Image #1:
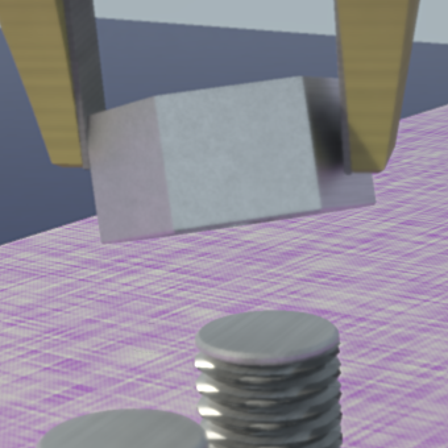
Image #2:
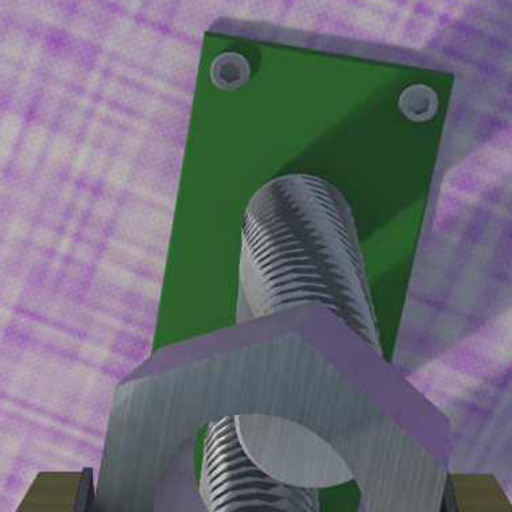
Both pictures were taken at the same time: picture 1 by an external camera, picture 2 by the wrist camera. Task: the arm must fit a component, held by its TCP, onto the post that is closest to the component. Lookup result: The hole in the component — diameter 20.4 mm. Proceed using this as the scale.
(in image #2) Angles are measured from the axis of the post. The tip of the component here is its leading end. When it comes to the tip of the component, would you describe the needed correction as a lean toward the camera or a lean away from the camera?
Toward
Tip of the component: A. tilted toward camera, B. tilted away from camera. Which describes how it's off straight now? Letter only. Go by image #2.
B
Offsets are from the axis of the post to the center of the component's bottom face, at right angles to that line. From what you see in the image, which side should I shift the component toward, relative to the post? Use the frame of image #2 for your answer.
The right
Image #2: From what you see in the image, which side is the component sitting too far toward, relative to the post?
The left
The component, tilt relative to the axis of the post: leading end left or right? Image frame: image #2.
Right
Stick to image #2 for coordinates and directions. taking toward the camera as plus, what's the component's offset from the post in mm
+2.6 mm
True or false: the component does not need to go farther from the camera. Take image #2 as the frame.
False
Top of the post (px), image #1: (266, 331)
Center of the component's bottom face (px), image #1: (240, 224)
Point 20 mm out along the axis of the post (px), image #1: (261, 184)
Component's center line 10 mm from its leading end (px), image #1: (229, 150)
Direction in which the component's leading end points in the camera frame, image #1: [0.14, 0.99, -0.04]
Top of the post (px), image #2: (314, 419)
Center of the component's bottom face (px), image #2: (285, 464)
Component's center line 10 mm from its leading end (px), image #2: (270, 496)
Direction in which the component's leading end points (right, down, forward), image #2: [0.20, -0.02, 0.98]
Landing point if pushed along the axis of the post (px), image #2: (283, 401)
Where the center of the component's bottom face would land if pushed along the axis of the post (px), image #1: (244, 324)
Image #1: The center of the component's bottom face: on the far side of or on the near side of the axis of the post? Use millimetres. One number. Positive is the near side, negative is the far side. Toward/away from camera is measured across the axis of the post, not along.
-3.2
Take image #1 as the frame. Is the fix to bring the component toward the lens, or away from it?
Toward the lens, 3.2 mm.
